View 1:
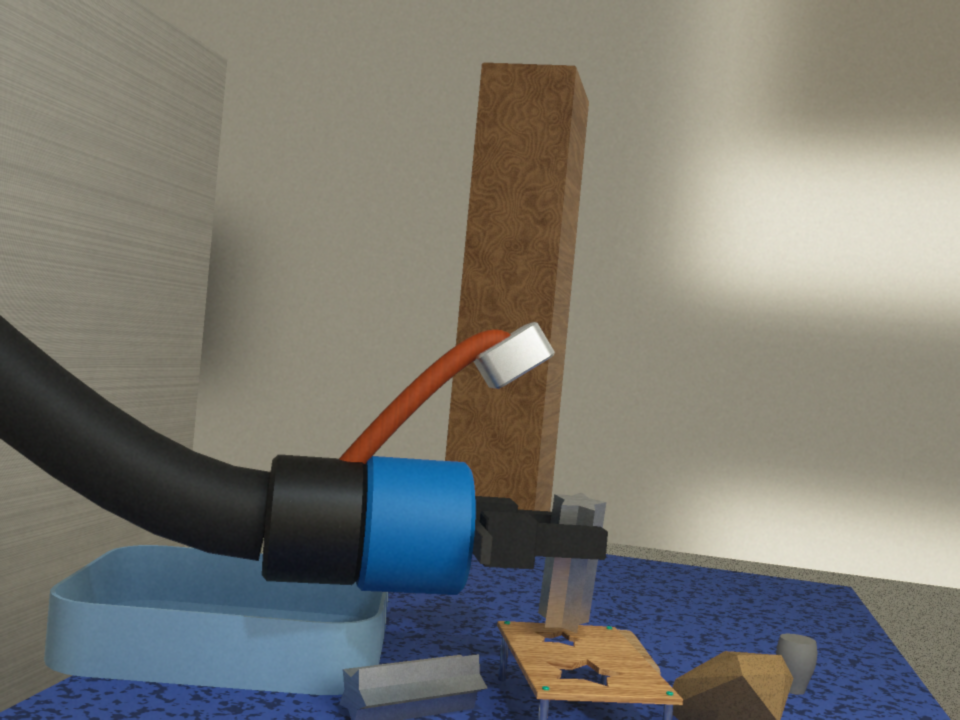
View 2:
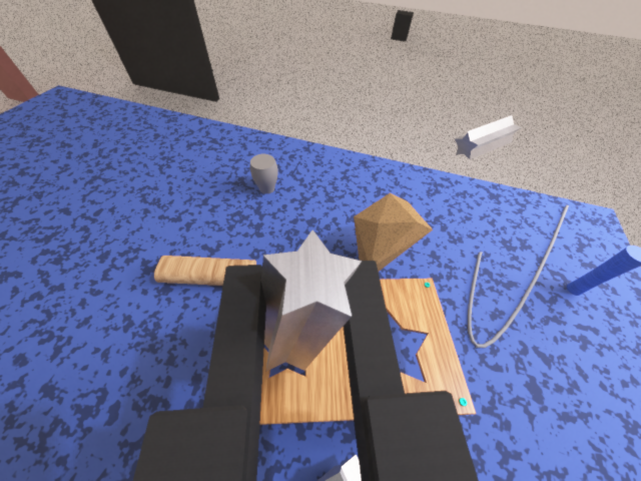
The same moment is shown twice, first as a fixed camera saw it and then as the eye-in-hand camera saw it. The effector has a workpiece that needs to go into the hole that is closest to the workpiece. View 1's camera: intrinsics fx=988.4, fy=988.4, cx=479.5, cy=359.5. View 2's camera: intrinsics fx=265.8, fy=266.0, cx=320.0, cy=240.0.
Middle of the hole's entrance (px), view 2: (287, 350)
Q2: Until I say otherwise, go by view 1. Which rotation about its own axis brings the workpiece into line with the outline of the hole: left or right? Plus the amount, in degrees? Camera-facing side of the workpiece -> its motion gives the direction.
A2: 1° left
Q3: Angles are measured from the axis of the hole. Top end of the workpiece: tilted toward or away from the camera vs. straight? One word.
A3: toward
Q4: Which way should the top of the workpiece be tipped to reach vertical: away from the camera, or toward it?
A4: away
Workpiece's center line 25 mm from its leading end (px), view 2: (291, 328)
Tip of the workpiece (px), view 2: (285, 343)
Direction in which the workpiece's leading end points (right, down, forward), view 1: [-0.12, 0.97, 0.19]
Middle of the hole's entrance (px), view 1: (559, 637)
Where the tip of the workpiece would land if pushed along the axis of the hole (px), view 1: (561, 637)
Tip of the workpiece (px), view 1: (562, 620)
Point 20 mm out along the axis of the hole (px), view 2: (285, 340)
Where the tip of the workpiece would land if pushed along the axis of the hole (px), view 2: (286, 348)
